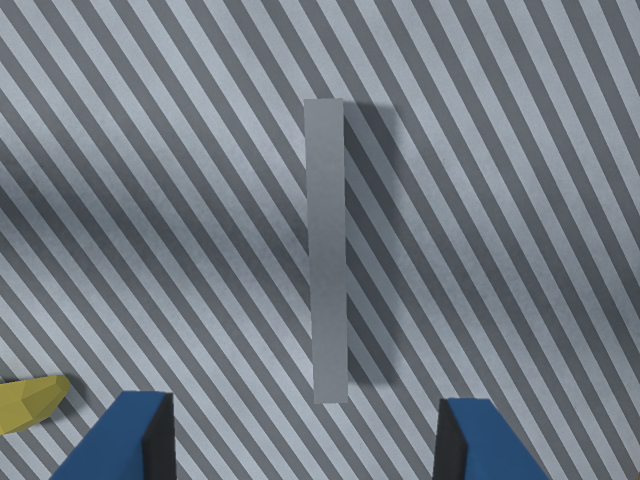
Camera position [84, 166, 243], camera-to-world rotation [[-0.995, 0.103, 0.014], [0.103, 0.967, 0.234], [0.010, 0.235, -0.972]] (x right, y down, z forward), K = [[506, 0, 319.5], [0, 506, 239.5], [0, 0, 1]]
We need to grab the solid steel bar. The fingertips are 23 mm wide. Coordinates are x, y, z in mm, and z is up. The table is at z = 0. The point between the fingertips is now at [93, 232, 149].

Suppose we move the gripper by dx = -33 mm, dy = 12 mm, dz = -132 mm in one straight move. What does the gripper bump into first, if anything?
The solid steel bar

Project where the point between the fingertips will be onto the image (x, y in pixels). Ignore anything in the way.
[383, 282]

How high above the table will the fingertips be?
17 mm
